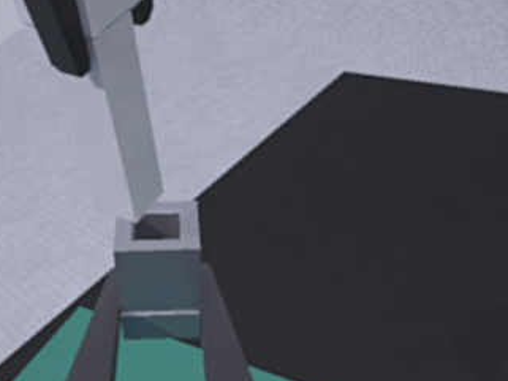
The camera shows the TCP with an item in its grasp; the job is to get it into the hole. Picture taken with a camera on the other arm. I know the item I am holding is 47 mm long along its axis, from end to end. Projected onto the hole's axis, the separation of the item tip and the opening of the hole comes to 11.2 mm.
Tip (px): [130, 201]
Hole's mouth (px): [156, 224]
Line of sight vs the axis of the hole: 55°
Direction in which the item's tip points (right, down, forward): [0.10, 0.64, 0.76]
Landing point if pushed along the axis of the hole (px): [135, 253]
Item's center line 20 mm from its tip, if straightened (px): [119, 86]
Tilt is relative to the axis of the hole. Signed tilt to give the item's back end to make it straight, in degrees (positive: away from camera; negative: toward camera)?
+8°
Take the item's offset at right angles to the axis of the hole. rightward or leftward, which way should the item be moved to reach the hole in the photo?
rightward
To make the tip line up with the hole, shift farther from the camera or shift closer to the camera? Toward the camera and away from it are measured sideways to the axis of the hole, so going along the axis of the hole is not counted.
Farther
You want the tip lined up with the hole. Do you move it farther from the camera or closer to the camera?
Farther
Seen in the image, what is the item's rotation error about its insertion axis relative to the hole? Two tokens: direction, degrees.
clockwise 33
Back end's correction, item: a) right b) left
a
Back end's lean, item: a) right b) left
b
